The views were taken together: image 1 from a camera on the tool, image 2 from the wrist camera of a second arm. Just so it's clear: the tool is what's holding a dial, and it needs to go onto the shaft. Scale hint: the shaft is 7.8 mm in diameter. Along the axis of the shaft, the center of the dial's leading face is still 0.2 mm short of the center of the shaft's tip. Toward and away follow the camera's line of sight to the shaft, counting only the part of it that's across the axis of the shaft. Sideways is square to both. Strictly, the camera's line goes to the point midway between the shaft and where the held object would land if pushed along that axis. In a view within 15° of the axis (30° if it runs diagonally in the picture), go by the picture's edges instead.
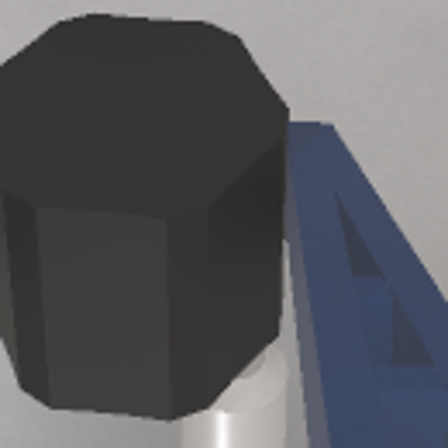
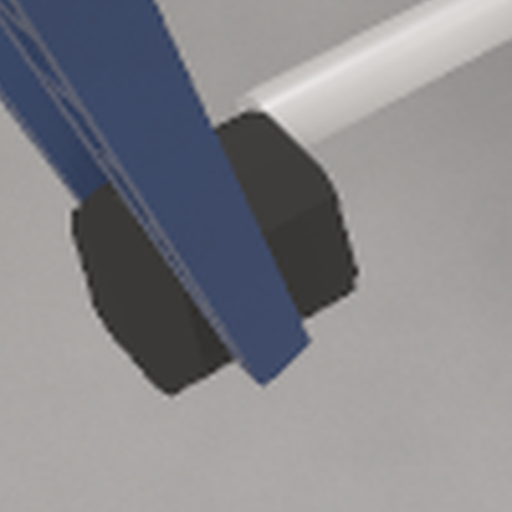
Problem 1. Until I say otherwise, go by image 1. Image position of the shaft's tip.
x=234, y=354
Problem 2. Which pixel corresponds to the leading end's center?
x=134, y=309
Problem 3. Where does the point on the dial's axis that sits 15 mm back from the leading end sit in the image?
x=129, y=155
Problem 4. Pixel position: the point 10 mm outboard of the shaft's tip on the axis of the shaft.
x=235, y=254
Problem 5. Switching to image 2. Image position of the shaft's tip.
x=244, y=137
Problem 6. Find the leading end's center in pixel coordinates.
x=288, y=208
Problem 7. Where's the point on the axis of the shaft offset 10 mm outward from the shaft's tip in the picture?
x=165, y=178
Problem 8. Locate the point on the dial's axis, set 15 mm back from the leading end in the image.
x=169, y=274
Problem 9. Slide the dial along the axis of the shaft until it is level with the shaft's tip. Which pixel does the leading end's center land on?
x=290, y=207
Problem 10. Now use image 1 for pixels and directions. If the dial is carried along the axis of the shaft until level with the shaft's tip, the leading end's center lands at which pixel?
x=134, y=310
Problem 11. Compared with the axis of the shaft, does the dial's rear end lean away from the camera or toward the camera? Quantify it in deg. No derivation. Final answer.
0 degrees
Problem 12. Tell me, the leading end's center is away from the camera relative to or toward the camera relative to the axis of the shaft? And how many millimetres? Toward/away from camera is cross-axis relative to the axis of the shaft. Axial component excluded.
Away, 4.4 mm
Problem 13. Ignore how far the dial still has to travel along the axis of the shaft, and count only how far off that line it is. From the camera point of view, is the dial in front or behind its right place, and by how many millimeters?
Behind, 4.4 mm
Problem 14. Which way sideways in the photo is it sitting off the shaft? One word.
left
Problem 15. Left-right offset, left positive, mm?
7.2 mm
